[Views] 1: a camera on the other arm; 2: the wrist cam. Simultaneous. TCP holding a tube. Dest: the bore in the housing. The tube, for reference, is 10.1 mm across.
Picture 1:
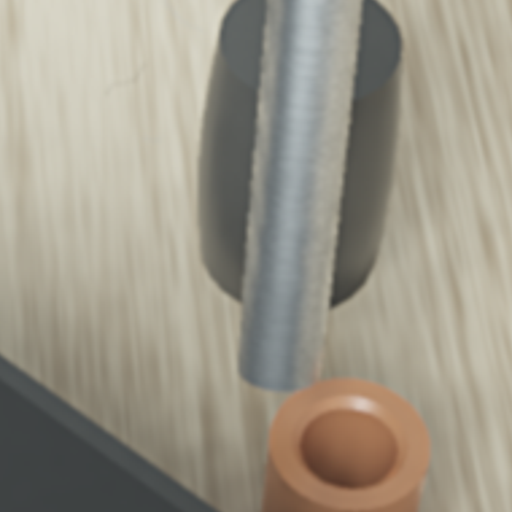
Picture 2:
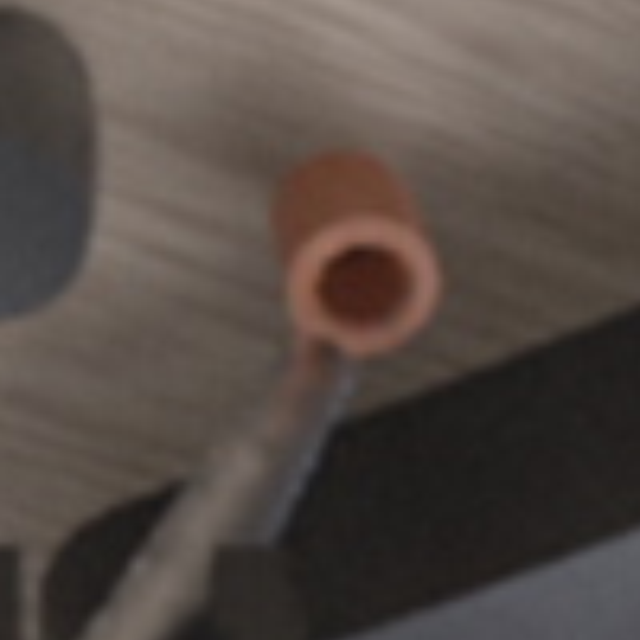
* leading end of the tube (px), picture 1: (278, 370)
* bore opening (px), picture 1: (349, 442)
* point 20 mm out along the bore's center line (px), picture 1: (366, 340)
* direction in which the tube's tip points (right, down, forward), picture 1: [-0.08, 0.86, 0.50]
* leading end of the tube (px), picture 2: (312, 371)
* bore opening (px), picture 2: (362, 288)
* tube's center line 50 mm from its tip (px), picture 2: (215, 535)
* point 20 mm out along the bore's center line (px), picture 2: (388, 368)
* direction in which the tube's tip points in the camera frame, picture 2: [0.32, -0.22, 0.92]
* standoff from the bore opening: 9.4 mm
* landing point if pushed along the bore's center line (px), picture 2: (302, 334)
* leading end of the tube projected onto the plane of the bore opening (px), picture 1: (273, 417)

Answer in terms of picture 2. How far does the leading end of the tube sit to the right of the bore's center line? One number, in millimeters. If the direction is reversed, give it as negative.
-9.0

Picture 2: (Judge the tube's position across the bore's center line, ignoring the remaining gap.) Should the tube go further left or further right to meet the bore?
right

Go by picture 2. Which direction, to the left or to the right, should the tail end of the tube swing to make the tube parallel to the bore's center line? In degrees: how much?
right, 14°

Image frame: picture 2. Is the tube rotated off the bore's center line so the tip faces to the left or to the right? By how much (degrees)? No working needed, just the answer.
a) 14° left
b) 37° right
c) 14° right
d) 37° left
c

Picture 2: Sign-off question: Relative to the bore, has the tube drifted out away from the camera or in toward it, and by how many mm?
Out away from the camera, 4.1 mm

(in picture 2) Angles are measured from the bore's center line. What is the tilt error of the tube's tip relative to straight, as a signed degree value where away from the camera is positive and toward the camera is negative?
+17°

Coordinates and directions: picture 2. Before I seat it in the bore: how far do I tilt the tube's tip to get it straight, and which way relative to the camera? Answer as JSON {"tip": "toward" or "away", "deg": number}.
{"tip": "toward", "deg": 17}
